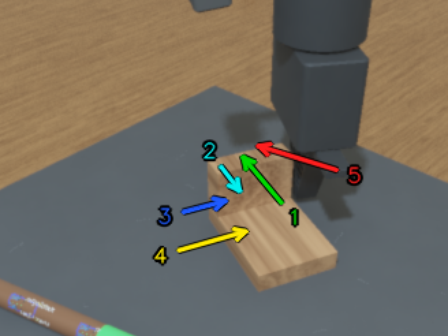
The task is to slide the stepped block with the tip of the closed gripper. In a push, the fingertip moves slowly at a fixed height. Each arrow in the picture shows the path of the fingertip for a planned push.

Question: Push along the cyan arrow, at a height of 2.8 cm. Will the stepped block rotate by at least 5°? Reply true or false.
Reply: true
